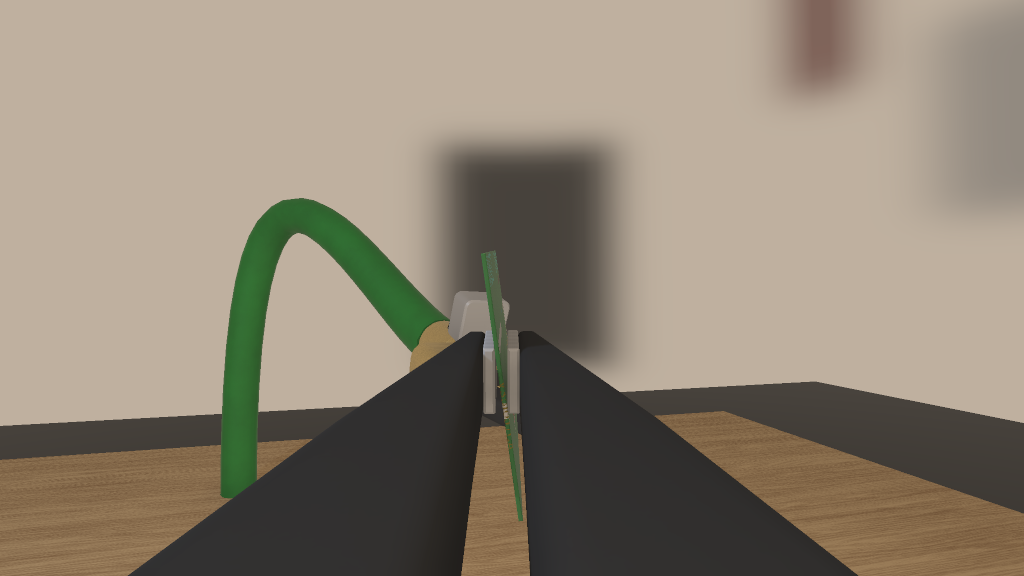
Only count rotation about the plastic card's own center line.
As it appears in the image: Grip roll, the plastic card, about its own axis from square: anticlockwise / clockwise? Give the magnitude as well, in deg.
7.5 degrees anticlockwise
